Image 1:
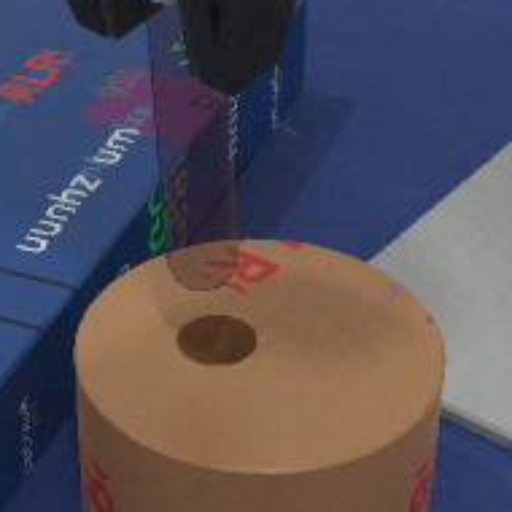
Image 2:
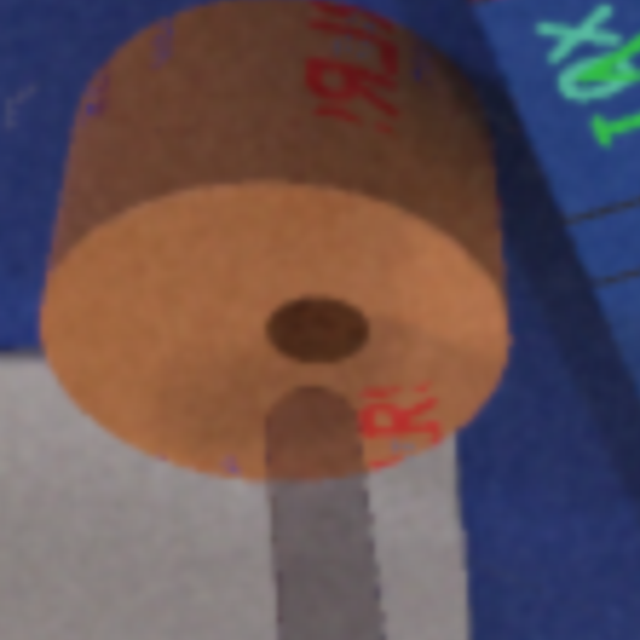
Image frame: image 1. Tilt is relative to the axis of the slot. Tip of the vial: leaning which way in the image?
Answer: Right
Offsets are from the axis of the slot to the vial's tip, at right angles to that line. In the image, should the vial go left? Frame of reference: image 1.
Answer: No
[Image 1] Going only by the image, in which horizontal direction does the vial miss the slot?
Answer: Leftward
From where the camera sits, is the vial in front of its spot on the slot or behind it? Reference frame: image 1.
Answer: in front
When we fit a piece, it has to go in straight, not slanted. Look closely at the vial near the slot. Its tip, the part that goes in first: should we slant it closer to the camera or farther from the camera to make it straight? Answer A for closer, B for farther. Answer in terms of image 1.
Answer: B
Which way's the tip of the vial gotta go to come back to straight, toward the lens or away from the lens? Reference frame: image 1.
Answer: Away
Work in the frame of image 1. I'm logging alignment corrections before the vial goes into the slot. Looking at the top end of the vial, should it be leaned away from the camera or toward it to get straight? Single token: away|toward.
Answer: toward
